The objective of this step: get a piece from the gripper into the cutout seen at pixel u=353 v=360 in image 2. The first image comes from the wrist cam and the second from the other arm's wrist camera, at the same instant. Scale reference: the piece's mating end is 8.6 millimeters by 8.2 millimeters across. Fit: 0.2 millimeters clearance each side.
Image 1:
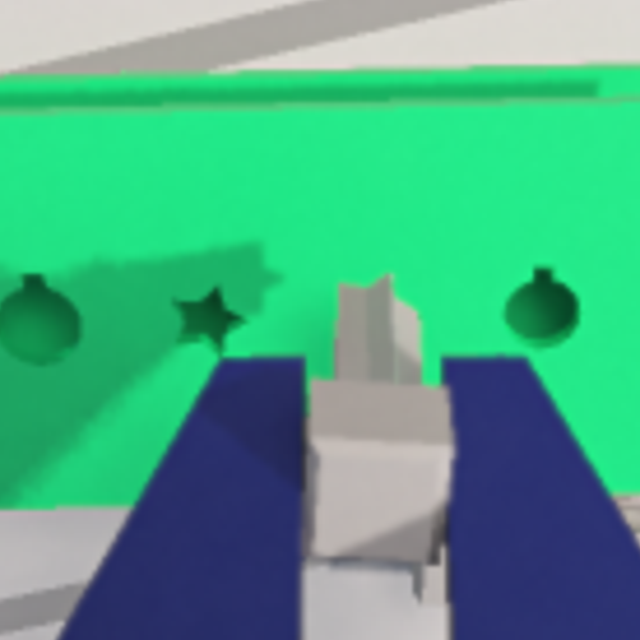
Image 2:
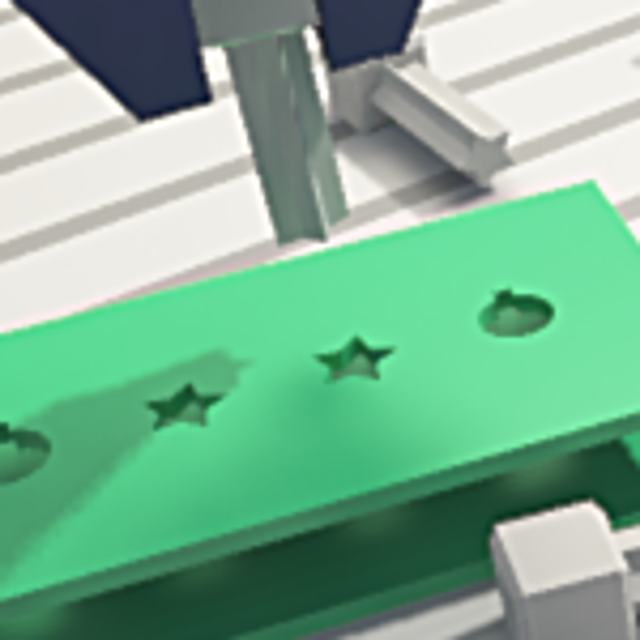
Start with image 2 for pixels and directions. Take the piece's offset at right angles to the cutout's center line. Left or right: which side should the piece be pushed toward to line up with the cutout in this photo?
right
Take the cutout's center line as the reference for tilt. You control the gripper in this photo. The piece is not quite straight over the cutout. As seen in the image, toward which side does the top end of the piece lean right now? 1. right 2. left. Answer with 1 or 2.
2
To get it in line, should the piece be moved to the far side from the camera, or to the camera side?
To the camera side, 6.8 mm.
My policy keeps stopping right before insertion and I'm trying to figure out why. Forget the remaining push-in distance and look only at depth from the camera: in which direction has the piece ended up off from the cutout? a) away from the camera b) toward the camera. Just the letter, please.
a
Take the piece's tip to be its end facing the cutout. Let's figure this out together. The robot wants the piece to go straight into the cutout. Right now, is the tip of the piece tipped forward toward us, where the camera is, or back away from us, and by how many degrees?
Back away from us, 3 degrees.
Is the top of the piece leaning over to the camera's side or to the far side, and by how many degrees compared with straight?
To the camera's side, 3 degrees.
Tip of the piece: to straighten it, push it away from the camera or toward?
Toward
